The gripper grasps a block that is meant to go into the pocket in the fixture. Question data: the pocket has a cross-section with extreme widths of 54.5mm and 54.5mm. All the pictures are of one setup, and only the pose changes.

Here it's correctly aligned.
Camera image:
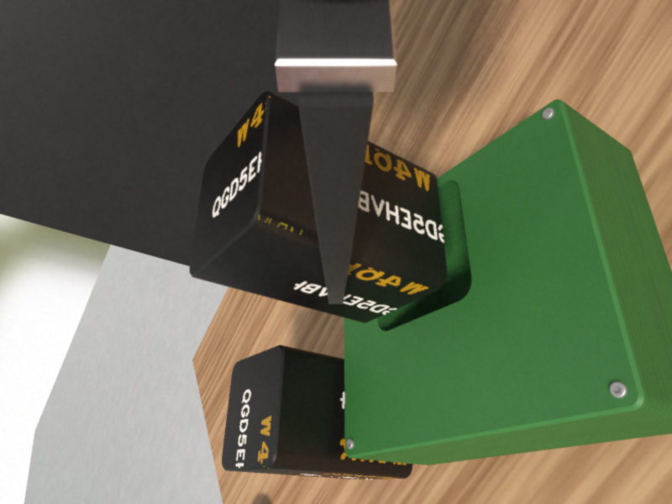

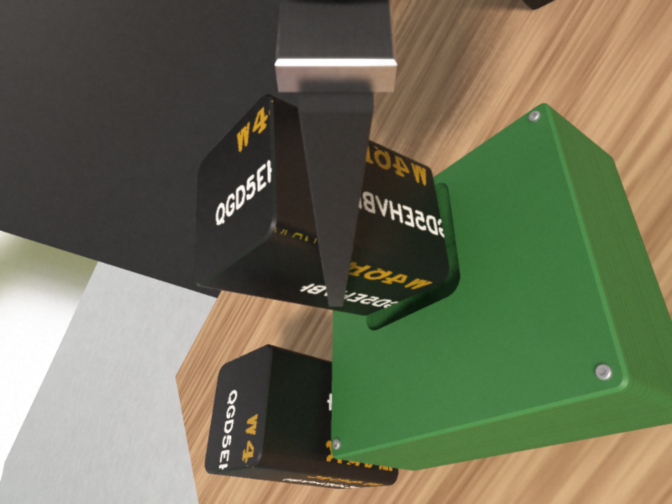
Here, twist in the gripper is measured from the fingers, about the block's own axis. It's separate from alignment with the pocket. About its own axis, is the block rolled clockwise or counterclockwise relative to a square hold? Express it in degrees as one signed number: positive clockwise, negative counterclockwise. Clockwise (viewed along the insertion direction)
0.0
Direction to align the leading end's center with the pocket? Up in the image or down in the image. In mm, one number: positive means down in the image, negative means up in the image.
+3.5
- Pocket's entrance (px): (406, 257)
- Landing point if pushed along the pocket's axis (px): (410, 250)
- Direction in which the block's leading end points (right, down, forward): [0.77, 0.21, 0.60]

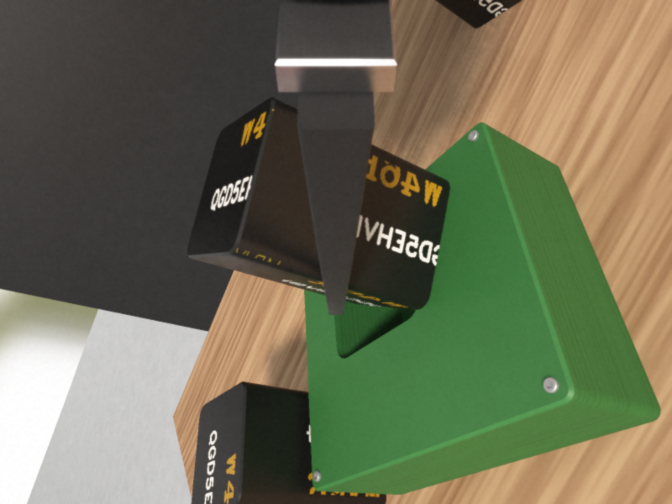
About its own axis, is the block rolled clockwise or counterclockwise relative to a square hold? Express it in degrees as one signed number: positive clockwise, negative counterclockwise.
+22.0
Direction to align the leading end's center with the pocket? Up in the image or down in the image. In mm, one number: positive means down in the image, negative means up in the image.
+19.0
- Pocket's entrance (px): (368, 282)
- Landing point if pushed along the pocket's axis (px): (399, 246)
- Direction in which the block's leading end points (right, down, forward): [0.82, 0.27, 0.50]

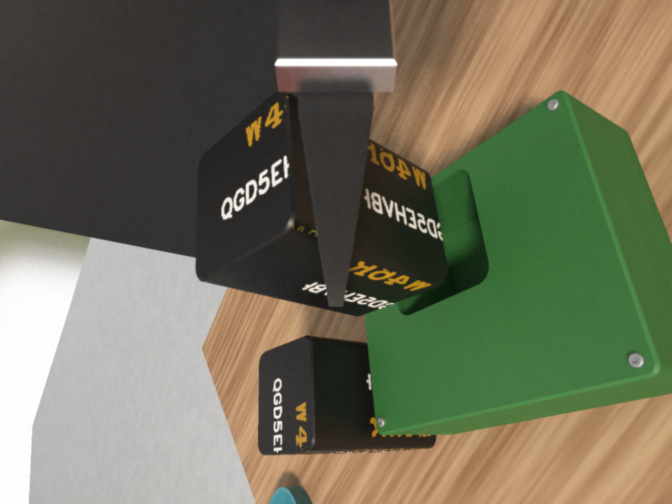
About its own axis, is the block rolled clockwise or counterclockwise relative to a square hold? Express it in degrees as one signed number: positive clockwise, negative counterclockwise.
-0.9
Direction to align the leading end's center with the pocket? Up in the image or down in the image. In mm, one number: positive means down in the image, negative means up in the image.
-5.2
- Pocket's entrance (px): (432, 244)
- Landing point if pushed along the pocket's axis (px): (429, 255)
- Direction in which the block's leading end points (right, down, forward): [0.71, 0.24, 0.67]
